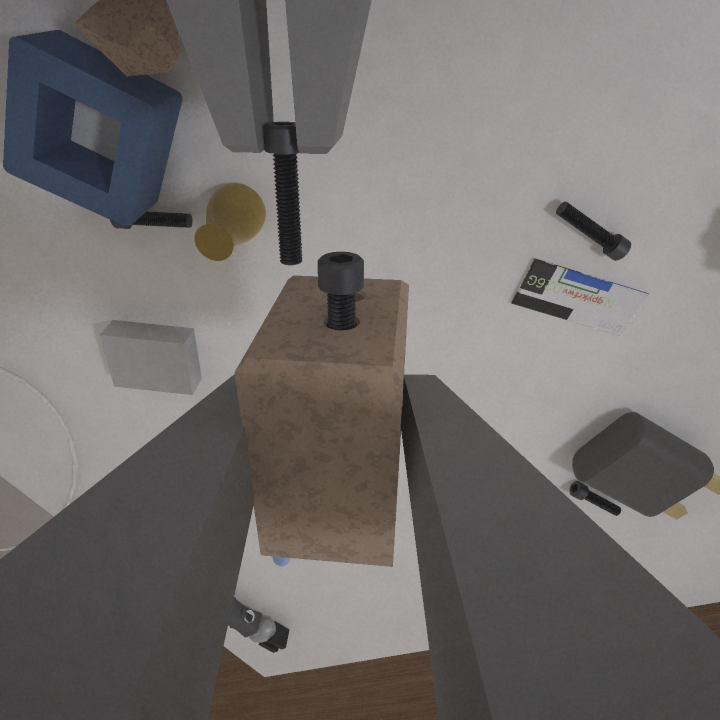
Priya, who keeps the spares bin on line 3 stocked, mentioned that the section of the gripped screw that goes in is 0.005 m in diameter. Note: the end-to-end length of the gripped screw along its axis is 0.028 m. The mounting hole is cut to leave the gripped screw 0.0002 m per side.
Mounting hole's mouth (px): (349, 295)
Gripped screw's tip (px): (291, 261)
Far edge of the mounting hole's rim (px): (348, 289)
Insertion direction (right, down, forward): [-0.01, 0.85, 0.52]
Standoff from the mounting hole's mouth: 1.2 mm
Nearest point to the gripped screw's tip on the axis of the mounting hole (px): (349, 289)
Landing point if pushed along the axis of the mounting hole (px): (291, 267)

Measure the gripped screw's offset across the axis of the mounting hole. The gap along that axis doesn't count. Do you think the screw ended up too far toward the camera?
No

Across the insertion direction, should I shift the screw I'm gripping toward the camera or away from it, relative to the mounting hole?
I should shift it toward the camera.
